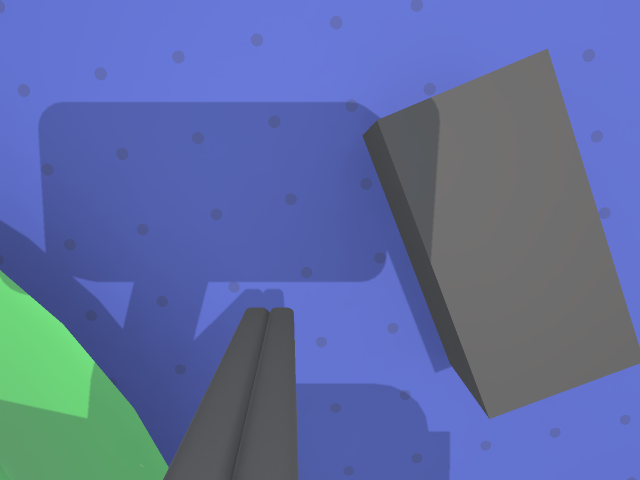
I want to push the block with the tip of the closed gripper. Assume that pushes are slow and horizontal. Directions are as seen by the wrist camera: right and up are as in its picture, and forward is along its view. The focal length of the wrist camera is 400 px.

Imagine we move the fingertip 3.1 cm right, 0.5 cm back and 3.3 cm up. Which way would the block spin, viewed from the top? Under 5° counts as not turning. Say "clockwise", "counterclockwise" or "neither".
clockwise
